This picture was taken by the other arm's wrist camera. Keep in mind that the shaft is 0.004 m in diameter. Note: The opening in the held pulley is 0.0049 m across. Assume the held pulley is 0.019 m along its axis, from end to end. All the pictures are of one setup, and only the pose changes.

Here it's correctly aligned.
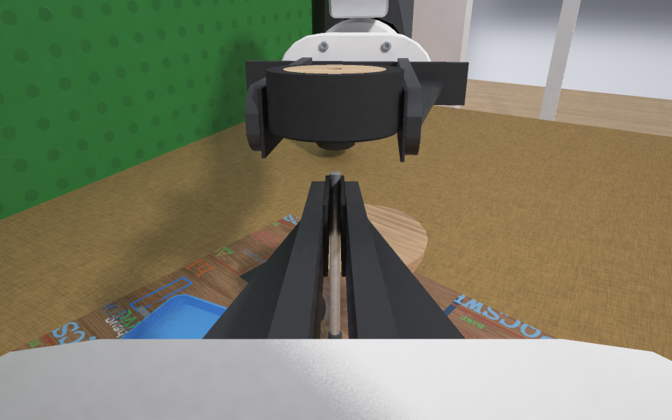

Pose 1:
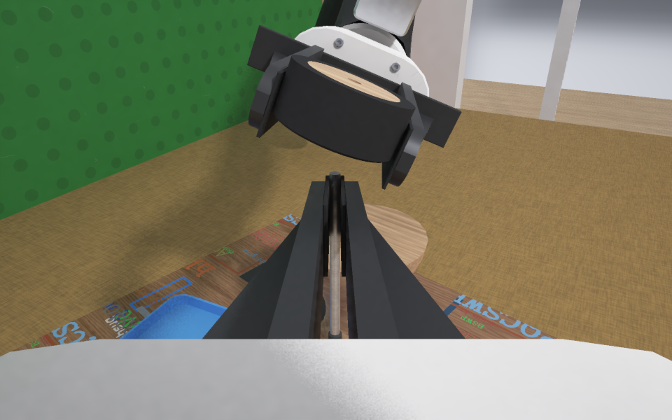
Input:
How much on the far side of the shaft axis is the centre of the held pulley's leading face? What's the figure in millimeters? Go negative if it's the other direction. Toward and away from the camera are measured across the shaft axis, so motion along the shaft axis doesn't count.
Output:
3.7
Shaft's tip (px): (334, 173)
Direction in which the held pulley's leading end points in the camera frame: [-0.37, 0.85, 0.38]

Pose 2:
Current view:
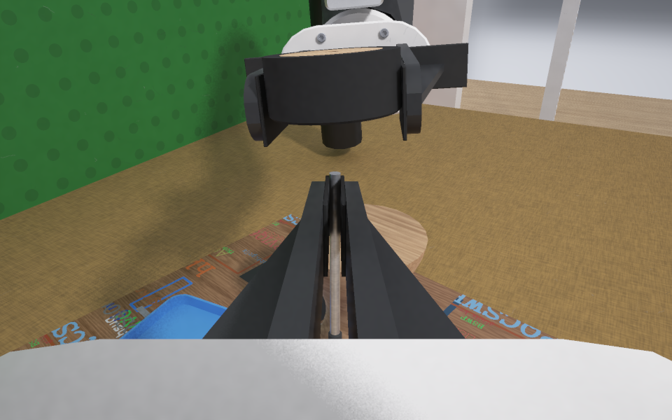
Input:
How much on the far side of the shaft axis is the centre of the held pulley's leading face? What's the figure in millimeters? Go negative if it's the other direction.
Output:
1.1
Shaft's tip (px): (334, 173)
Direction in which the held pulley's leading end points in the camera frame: [0.07, 0.93, 0.37]

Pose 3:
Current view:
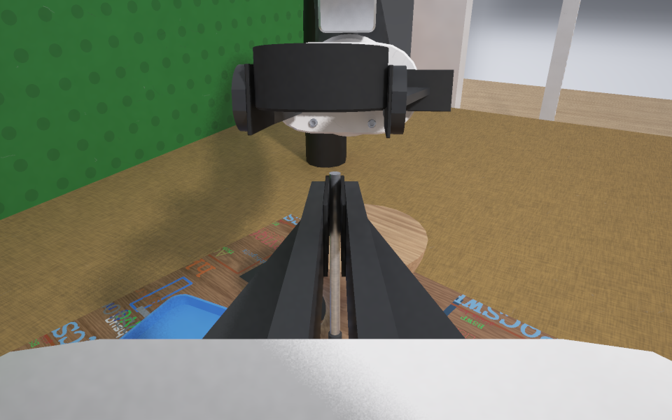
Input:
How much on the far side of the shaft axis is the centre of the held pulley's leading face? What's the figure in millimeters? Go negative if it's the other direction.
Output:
3.6
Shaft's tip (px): (334, 173)
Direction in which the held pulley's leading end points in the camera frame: [0.00, 0.96, 0.27]

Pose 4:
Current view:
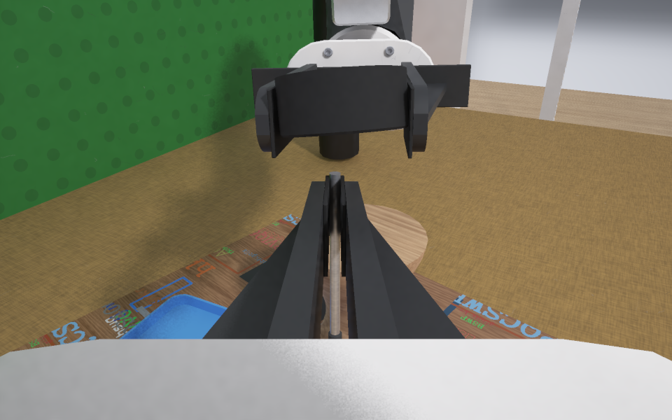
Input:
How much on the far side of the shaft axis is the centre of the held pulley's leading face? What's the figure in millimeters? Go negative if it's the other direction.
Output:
2.9
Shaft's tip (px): (334, 173)
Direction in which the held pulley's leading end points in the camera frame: [0.08, 0.98, 0.20]

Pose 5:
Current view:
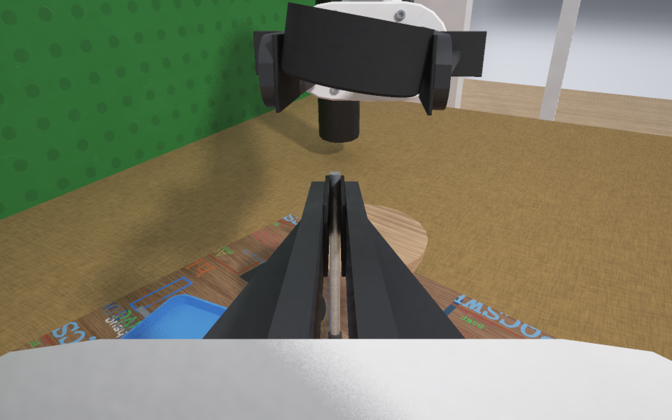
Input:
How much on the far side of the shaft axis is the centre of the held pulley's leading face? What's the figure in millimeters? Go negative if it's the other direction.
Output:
-4.1
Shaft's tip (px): (334, 173)
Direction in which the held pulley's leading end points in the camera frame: [-0.17, 0.90, 0.39]

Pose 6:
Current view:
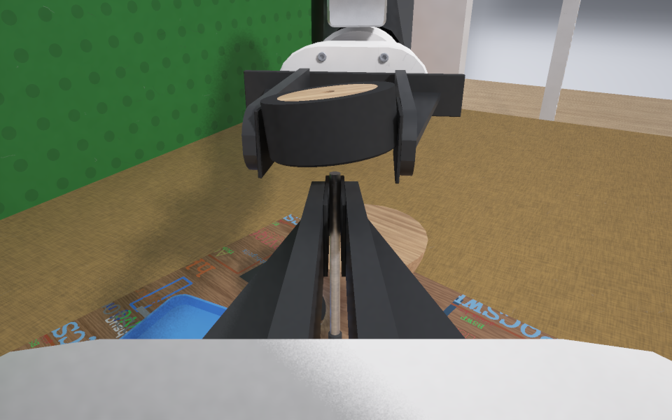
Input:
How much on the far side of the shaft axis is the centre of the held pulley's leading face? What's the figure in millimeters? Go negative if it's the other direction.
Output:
0.0
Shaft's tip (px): (334, 173)
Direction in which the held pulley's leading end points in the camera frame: [0.12, 0.93, 0.36]

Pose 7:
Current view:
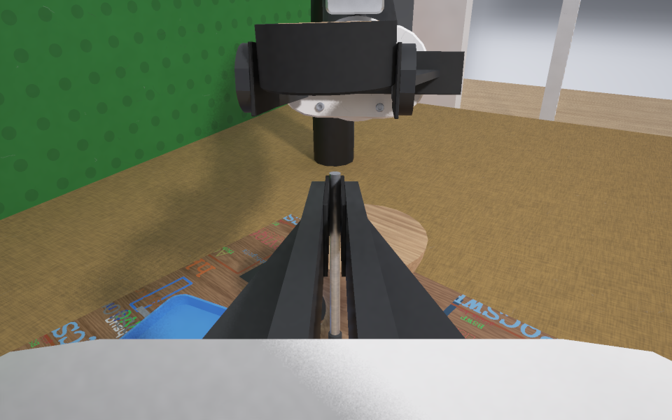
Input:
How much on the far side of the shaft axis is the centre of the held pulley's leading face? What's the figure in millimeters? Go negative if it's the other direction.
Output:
1.4
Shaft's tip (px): (334, 173)
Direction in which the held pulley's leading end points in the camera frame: [0.03, 0.92, 0.39]
